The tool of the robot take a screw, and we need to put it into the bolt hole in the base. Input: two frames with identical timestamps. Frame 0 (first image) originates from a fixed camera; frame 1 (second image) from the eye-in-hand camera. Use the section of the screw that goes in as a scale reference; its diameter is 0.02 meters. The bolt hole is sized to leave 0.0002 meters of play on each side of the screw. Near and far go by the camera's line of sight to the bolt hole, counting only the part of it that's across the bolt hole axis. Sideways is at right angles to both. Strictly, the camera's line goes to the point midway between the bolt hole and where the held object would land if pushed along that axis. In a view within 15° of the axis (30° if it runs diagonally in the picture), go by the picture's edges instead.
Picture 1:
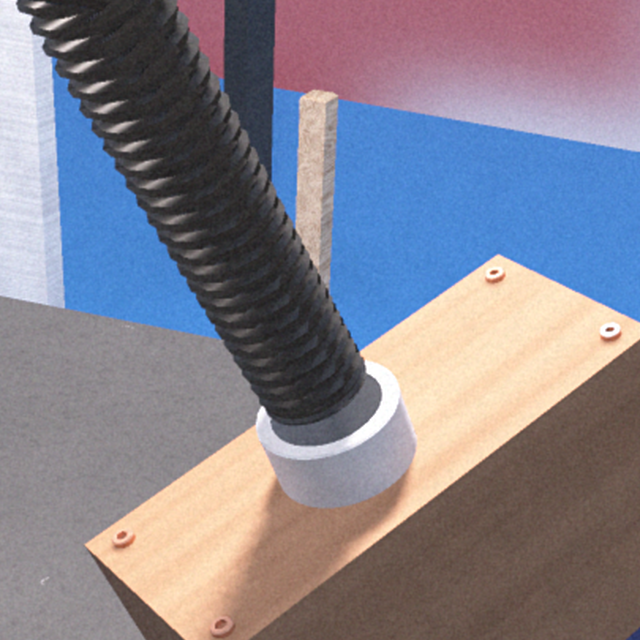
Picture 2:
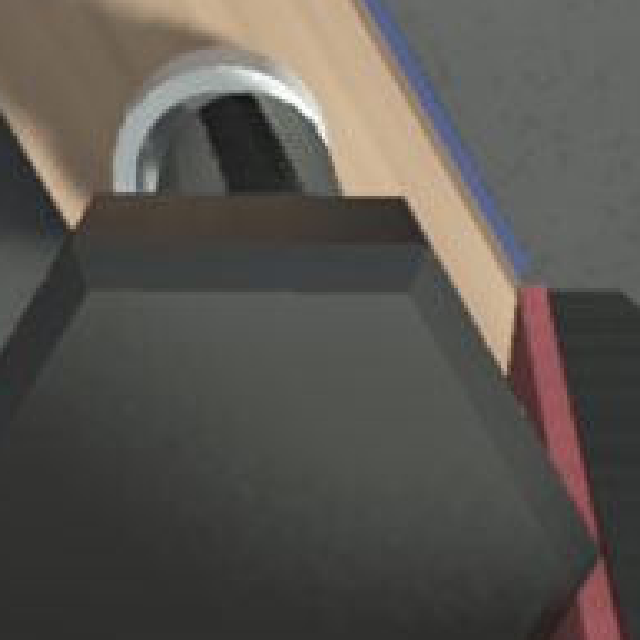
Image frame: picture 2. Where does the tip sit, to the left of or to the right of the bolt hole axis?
right
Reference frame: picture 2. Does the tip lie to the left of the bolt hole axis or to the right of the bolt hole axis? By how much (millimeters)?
right, 3.1 mm
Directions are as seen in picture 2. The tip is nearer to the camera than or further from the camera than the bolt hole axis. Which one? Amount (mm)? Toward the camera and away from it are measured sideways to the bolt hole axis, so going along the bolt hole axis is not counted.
nearer, 0.9 mm
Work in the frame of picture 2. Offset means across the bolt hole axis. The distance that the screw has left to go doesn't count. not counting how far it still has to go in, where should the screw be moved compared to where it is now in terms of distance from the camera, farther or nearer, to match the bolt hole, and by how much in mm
farther, 0.9 mm
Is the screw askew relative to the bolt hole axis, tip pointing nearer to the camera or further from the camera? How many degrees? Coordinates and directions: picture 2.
further, 6°
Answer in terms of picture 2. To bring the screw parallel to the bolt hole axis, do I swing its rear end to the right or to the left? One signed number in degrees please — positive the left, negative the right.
0
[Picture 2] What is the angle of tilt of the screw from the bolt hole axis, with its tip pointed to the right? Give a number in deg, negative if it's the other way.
0
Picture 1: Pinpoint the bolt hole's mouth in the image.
[326, 406]
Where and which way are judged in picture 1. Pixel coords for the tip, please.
[316, 388]
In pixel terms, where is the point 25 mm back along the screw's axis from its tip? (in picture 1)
[252, 276]
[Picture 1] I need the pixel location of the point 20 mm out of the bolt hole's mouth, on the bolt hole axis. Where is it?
[288, 314]
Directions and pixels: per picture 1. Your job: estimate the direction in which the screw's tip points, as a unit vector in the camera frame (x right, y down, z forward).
[0.29, 0.64, 0.71]
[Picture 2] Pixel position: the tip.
[248, 172]
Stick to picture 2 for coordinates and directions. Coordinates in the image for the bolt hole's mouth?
[221, 175]
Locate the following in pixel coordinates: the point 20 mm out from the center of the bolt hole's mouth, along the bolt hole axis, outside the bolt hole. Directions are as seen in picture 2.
[218, 227]
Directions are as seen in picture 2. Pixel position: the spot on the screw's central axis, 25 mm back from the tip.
[248, 217]
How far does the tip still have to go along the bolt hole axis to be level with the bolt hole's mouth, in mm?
1.9 mm
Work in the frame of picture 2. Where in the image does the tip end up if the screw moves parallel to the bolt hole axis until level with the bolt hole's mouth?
[248, 168]
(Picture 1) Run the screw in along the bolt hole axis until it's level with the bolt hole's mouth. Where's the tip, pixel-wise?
[320, 397]
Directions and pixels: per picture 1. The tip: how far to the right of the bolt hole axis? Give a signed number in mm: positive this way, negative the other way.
-0.4
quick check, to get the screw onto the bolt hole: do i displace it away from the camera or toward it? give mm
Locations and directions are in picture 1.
toward the camera, 3.2 mm
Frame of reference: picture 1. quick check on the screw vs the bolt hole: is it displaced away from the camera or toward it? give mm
away from the camera, 3.2 mm
